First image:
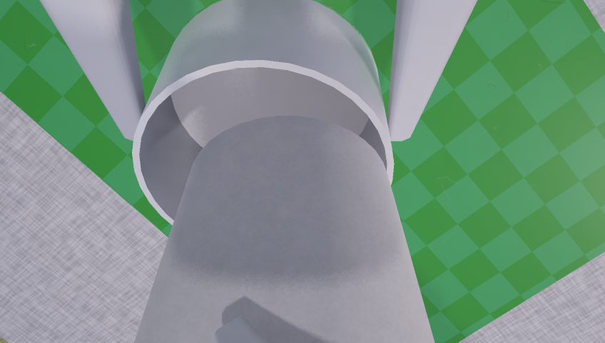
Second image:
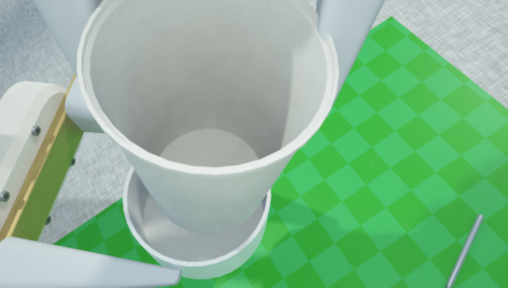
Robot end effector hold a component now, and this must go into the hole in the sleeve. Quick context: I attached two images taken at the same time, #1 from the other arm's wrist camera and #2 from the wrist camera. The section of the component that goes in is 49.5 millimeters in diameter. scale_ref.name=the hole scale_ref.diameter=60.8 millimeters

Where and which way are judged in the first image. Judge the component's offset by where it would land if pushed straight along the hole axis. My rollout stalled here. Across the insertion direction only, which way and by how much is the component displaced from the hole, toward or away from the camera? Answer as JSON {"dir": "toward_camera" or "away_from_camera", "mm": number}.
{"dir": "away_from_camera", "mm": 3.1}
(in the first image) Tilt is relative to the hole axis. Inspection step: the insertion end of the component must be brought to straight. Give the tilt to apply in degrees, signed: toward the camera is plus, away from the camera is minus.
-4°
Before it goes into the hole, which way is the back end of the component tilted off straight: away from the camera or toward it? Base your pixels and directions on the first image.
The back end is tilted 4° away from the camera.
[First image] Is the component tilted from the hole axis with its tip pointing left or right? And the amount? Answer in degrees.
Left, 1°
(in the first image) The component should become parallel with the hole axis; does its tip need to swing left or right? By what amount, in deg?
Right, 1°
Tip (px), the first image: [289, 192]
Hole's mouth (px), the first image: [264, 175]
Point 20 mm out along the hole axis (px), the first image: [257, 236]
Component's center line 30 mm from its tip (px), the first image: [287, 299]
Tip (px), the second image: [209, 177]
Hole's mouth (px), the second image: [197, 191]
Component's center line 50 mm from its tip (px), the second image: [210, 123]
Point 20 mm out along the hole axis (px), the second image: [193, 174]
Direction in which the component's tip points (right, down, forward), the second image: [-0.11, 0.43, 0.90]
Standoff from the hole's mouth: 2.1 mm
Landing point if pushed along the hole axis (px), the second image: [209, 179]
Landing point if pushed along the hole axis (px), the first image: [289, 186]
